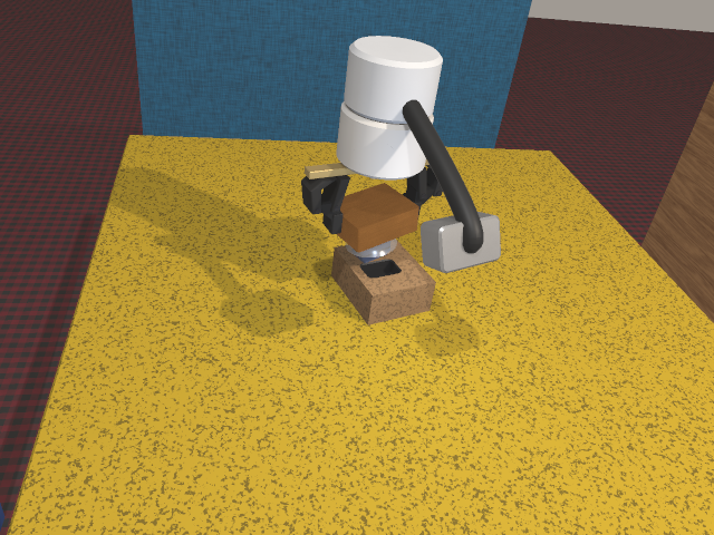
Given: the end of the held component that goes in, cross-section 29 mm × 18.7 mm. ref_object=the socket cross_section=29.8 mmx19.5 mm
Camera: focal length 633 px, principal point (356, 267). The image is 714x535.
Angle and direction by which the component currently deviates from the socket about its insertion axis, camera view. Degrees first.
8.1° counterclockwise

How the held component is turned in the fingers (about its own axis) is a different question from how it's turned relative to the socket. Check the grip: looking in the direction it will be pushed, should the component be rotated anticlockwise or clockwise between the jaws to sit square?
It should be rotated clockwise between the jaws.

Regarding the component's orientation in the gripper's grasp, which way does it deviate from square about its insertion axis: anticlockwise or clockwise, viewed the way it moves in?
Anticlockwise

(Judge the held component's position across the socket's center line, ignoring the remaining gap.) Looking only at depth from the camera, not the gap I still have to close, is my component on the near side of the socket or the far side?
It's on the far side.

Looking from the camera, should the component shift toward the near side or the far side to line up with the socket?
Near side

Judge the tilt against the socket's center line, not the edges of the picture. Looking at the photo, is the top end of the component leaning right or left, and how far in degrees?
Left, 5.5°

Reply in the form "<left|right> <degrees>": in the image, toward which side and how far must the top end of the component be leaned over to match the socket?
right 5.5

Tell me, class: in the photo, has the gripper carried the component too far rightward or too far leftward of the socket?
It has carried it too far leftward.

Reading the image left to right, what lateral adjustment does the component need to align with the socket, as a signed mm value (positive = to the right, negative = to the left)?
+9.7 mm
